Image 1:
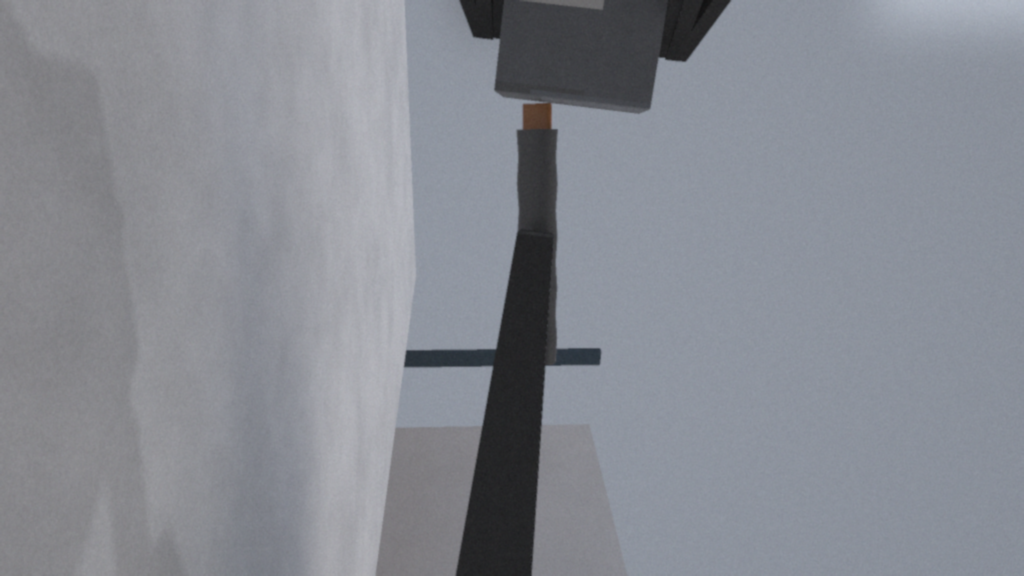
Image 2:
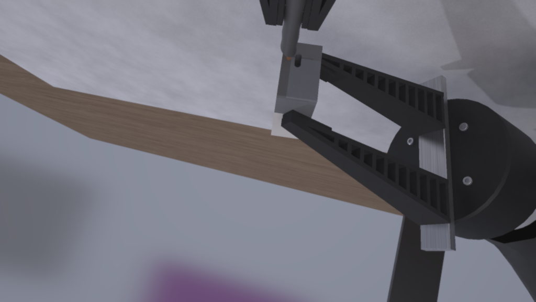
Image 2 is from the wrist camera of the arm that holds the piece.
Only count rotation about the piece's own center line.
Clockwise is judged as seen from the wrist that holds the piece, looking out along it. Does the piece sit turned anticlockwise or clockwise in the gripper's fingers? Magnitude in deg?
anticlockwise, 22°

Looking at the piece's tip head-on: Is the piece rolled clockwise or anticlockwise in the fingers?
clockwise

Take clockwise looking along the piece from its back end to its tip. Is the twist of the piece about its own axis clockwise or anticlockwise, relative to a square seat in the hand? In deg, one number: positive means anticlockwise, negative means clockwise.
22
